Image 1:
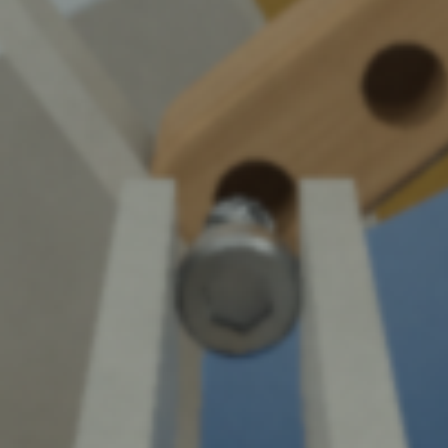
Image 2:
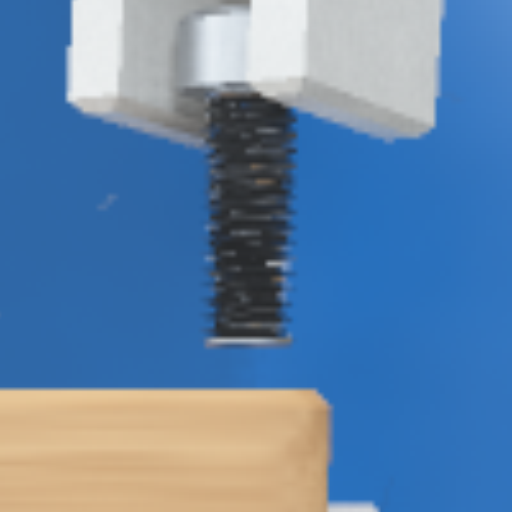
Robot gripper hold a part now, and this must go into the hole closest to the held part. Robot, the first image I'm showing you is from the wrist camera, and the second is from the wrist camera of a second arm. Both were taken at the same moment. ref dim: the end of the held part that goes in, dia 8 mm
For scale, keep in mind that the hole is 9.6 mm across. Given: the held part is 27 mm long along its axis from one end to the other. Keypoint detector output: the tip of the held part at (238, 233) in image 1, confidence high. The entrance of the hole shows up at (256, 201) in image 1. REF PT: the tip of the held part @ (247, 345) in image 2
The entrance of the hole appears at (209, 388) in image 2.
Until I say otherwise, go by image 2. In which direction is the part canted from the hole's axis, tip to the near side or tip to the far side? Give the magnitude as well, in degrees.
0°

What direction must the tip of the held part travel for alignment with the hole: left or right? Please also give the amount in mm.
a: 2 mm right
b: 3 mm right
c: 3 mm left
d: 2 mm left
c

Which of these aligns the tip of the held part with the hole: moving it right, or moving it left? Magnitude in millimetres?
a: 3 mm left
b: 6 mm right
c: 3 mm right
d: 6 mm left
a

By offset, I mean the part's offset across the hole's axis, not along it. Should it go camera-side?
Yes.

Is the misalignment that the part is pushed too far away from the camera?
Yes
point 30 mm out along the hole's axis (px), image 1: (259, 270)
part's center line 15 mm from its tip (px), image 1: (238, 268)
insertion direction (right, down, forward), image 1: [-0.01, -0.29, 0.96]
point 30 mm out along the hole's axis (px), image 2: (212, 19)
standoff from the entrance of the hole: 4 mm
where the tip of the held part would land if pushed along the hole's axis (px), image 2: (247, 388)
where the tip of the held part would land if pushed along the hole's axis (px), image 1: (238, 225)
